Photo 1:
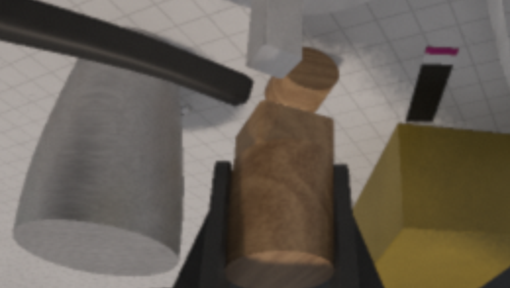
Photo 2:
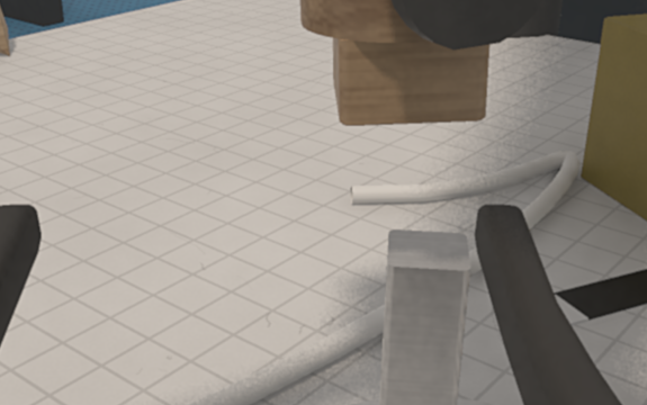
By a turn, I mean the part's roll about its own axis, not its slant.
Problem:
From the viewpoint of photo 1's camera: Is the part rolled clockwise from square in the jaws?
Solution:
yes
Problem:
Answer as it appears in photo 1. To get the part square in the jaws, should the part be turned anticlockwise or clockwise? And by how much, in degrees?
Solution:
22° anticlockwise
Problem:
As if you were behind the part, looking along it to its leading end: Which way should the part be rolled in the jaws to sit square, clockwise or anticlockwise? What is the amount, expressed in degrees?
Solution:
22° anticlockwise
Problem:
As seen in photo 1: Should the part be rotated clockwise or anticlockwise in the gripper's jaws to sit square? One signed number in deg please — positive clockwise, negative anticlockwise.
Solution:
-22
